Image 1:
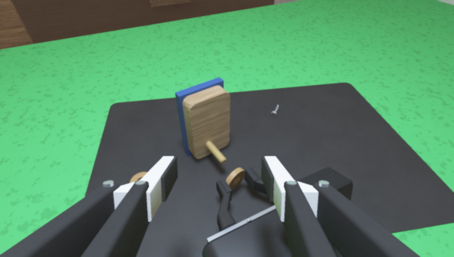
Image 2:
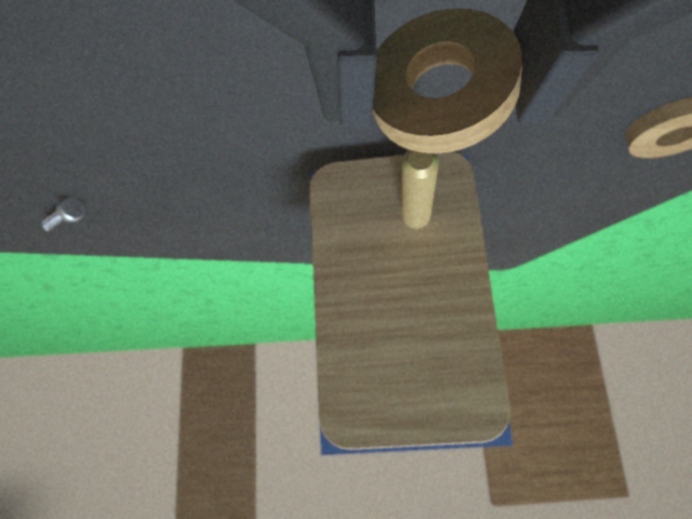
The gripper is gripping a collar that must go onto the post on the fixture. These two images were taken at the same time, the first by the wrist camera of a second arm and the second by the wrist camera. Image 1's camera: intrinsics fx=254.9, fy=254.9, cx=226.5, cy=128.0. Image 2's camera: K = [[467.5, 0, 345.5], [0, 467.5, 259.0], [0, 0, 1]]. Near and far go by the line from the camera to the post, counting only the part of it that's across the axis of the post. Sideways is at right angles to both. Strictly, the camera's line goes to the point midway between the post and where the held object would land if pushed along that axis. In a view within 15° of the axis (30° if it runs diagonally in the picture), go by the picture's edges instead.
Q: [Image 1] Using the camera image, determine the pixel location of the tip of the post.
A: (224, 161)
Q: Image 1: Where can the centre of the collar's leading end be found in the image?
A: (233, 177)
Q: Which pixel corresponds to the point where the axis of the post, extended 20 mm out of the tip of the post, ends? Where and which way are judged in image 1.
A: (233, 173)
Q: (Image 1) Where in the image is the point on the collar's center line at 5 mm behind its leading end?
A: (236, 180)
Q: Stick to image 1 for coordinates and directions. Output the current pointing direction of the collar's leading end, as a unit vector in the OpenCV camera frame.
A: [-0.70, -0.53, 0.48]
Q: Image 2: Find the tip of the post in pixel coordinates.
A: (420, 159)
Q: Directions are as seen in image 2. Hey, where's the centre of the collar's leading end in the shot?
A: (443, 90)
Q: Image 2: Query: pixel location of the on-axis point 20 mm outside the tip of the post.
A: (424, 110)
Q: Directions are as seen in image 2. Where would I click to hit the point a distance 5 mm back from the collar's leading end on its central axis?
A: (440, 72)
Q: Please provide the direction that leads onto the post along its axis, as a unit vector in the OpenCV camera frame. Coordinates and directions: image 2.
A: [0.11, 0.29, 0.95]
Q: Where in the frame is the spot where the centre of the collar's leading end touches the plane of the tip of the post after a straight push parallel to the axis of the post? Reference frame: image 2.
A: (435, 152)
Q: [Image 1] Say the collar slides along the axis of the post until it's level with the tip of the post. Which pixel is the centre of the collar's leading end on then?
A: (221, 163)
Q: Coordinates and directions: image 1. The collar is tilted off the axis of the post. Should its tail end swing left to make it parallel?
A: yes
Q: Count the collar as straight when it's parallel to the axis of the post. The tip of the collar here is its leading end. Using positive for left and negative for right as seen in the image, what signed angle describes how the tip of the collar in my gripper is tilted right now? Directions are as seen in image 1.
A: 8°
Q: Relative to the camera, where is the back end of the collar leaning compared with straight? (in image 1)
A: Away from the camera
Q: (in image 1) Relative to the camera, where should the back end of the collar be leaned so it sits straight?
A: Toward the camera
